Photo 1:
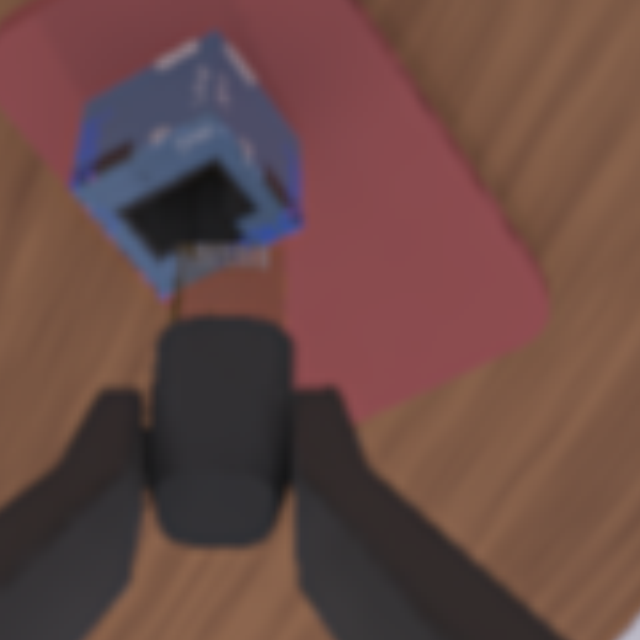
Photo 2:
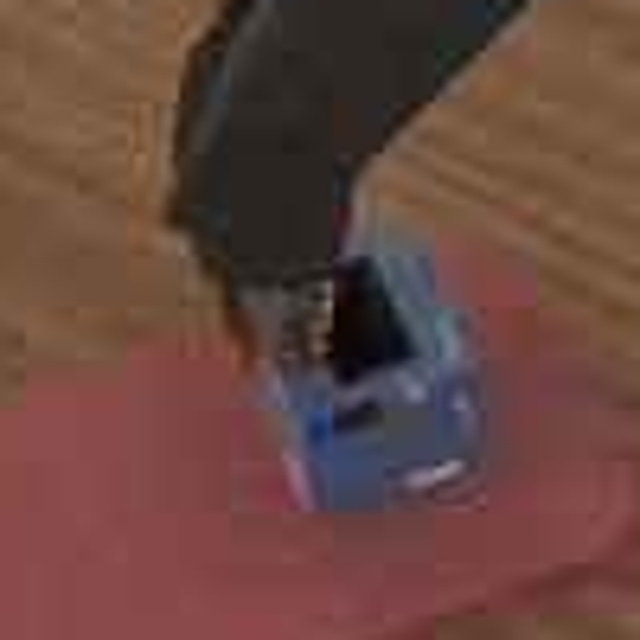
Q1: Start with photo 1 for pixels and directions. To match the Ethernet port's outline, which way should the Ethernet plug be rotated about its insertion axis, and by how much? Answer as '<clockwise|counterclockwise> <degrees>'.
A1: counterclockwise 31

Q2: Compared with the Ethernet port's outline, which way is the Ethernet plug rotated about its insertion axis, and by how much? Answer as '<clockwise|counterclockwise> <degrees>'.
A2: clockwise 31

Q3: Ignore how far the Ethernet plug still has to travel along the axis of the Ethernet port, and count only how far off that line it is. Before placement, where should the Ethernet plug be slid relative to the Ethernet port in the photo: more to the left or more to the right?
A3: It should be slid more to the left.

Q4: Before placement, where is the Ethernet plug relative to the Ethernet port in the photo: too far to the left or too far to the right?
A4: It's too far to the right.

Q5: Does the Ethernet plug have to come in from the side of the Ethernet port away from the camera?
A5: Yes

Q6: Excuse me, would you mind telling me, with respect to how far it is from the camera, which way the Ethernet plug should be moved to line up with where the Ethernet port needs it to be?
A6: Nearer the camera

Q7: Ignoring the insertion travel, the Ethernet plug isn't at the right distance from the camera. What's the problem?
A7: It's too far from the camera.

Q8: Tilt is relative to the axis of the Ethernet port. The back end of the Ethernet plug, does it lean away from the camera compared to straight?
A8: Yes

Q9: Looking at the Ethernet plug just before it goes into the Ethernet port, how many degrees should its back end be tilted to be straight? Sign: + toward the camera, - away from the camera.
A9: +2°
